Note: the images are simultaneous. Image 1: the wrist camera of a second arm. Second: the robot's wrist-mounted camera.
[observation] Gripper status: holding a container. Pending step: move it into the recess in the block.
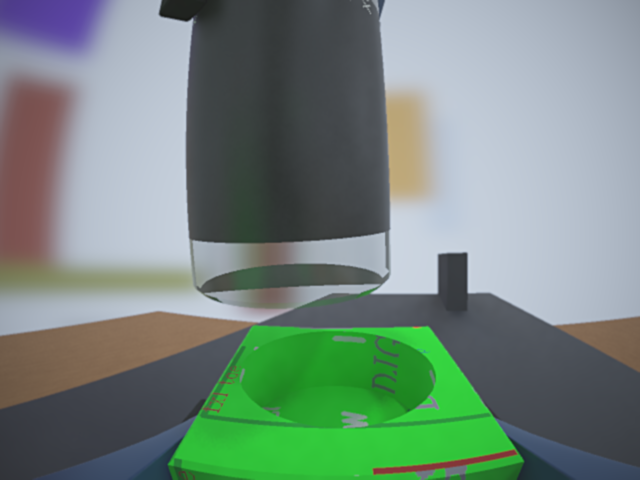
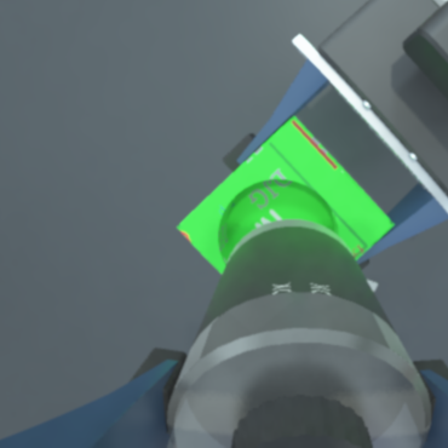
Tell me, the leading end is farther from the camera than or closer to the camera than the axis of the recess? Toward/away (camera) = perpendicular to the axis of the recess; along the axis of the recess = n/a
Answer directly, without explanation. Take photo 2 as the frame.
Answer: Farther

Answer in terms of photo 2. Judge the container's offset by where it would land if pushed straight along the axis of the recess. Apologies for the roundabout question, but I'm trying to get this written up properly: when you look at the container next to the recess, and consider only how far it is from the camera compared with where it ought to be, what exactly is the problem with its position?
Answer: It's too far from the camera

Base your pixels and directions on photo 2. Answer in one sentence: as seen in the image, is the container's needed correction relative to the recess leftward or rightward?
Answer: Its needed correction is leftward.

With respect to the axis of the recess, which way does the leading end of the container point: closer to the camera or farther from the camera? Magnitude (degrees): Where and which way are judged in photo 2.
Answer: Closer, 1.7°

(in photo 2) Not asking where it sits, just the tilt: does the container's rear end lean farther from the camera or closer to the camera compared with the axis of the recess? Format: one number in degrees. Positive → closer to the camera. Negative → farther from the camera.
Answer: -1.7
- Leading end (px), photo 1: [291, 280]
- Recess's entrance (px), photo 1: [337, 367]
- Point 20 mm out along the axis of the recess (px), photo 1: [338, 307]
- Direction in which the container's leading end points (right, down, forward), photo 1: [0.03, 0.99, 0.11]
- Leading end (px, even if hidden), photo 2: [291, 282]
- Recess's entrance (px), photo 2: [278, 239]
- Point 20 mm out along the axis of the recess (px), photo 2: [276, 250]
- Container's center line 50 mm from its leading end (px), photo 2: [294, 338]
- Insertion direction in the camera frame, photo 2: [-0.02, -0.03, 1.00]
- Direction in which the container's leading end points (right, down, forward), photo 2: [-0.04, -0.06, 1.00]
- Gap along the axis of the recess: 26.8 mm
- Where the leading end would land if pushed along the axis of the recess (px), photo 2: [292, 264]
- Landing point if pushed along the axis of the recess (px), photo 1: [293, 360]
